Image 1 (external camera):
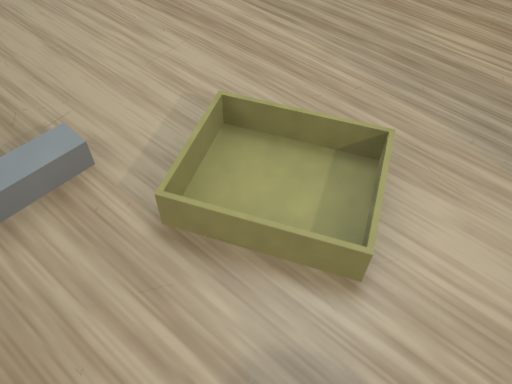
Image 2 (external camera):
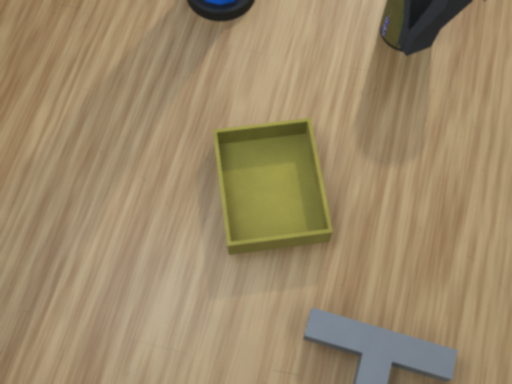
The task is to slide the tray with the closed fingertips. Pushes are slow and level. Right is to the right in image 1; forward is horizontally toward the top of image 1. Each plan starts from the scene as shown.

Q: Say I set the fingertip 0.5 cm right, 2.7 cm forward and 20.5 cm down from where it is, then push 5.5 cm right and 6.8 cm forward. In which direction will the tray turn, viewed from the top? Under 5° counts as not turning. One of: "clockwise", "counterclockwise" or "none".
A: counterclockwise

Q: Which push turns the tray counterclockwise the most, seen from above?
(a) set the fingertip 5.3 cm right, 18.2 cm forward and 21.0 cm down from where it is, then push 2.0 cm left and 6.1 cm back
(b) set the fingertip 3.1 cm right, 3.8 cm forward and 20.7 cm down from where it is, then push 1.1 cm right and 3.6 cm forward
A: (b)

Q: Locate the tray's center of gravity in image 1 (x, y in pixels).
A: (281, 180)
